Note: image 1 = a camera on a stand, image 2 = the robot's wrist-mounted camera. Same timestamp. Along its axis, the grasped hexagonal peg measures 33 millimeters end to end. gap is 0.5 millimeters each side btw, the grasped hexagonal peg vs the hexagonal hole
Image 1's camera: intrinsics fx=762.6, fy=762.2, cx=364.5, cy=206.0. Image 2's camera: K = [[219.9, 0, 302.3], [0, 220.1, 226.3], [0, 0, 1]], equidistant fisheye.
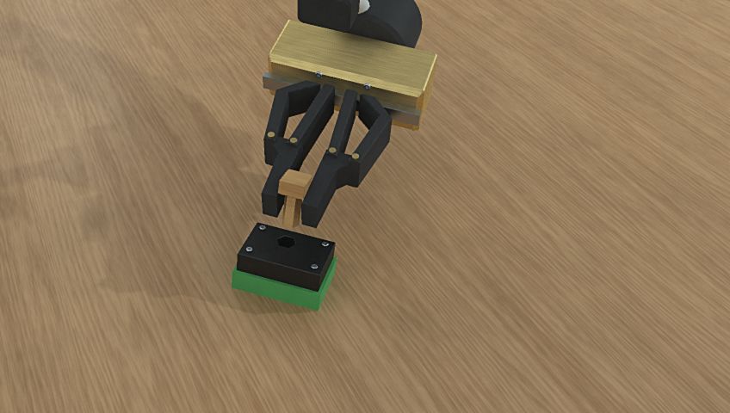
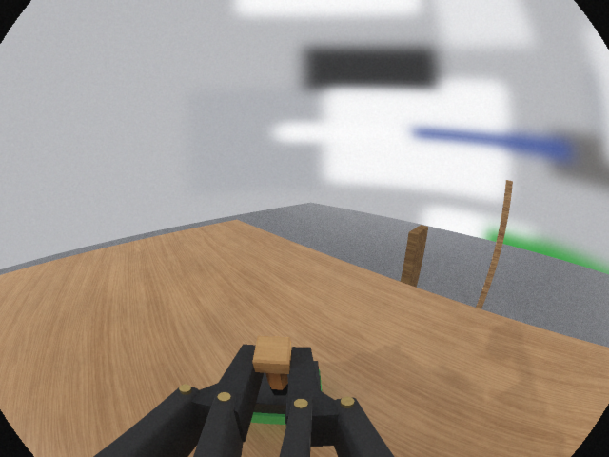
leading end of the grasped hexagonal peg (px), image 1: x=290, y=223
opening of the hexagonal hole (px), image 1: x=286, y=241
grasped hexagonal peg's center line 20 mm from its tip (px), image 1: x=293, y=195
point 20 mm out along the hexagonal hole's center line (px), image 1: x=289, y=215
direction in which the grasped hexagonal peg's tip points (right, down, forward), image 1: [-0.16, 0.86, 0.49]
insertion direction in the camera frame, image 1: [-0.14, 0.81, 0.57]
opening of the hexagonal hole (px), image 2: x=280, y=388
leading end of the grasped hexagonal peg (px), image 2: x=277, y=382
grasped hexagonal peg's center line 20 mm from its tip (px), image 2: x=274, y=363
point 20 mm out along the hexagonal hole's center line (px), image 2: x=277, y=369
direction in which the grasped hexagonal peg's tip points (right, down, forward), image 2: [0.00, 0.93, 0.37]
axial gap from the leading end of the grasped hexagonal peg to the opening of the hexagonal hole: 12 mm
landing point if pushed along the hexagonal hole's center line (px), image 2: x=279, y=392
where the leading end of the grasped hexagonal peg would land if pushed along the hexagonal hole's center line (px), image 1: x=288, y=238
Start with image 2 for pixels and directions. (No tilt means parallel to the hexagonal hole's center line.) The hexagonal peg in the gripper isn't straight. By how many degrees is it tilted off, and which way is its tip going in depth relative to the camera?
5.5°, tip away from the camera
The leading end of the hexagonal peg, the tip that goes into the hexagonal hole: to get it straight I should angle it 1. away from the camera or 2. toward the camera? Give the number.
2
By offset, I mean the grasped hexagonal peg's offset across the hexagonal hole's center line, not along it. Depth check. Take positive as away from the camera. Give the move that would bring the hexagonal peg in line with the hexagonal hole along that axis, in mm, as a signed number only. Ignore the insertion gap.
+3
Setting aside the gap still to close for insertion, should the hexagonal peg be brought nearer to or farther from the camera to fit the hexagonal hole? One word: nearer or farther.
farther
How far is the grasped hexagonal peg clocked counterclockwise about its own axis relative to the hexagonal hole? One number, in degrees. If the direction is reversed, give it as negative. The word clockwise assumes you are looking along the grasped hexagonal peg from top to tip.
-1.1
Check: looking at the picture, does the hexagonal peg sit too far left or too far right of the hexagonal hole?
Too far left
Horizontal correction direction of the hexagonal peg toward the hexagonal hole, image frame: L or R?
R
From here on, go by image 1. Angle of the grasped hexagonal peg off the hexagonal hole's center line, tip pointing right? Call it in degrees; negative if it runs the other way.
-1.4
